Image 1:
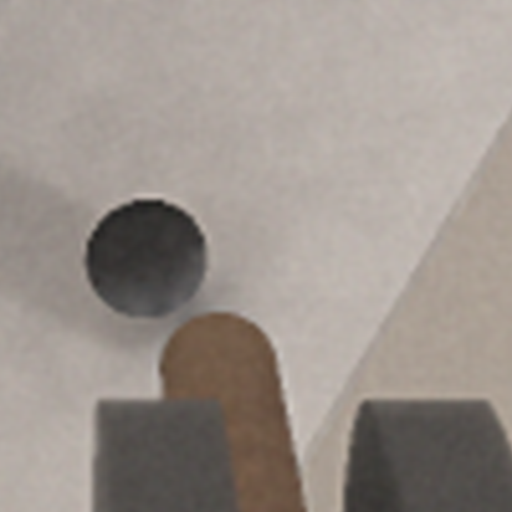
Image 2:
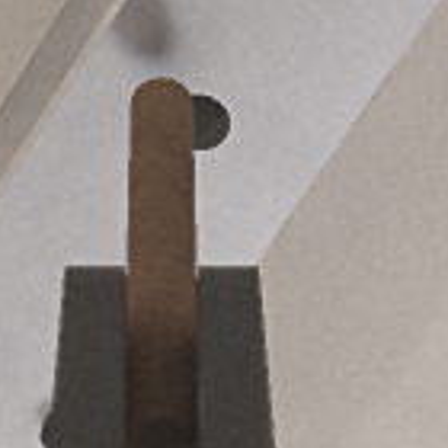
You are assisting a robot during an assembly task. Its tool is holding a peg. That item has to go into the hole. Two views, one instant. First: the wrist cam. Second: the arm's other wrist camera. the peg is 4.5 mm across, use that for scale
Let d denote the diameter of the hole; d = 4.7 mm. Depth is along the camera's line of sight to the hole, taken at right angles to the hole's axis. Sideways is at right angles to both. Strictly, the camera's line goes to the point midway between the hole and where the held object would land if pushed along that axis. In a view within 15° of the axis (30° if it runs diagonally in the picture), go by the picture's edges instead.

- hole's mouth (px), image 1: [146, 258]
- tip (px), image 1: [218, 368]
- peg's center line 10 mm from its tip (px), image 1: [231, 456]
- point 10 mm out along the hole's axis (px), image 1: [177, 334]
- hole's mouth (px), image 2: [198, 122]
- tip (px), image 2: [161, 105]
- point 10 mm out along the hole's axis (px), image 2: [188, 193]
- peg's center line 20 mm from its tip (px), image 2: [161, 252]
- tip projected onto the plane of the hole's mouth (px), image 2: [165, 81]
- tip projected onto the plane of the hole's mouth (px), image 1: [206, 340]
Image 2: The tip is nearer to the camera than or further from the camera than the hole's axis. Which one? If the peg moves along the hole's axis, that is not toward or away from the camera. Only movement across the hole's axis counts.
nearer
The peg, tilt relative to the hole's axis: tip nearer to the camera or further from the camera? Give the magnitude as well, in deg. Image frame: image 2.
1° further
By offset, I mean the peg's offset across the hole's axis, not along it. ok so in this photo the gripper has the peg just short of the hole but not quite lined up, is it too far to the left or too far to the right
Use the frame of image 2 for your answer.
too far to the left
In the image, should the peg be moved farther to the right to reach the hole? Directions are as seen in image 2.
Yes
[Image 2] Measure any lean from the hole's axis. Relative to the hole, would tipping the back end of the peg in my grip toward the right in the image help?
No
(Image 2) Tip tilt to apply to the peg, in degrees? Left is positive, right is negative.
-4°
